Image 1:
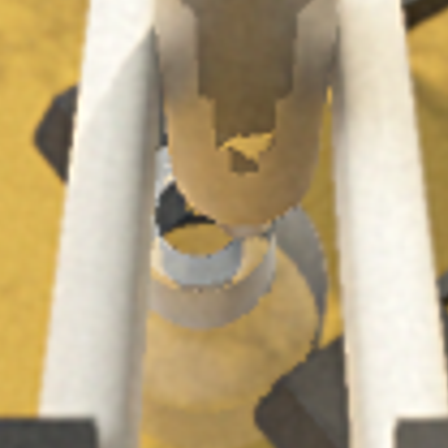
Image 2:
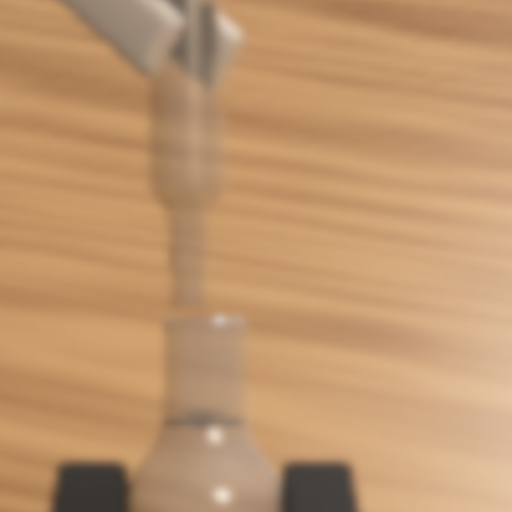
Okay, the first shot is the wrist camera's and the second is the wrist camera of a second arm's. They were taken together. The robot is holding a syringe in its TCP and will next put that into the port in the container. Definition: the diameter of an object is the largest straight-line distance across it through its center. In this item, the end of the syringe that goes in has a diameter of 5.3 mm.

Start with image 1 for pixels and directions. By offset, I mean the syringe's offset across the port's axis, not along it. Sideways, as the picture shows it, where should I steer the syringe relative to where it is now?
Further left

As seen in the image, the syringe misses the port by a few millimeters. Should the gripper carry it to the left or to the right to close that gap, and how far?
To the left, 3.1 mm

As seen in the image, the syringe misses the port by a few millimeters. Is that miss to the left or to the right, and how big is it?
To the right, 3.1 mm
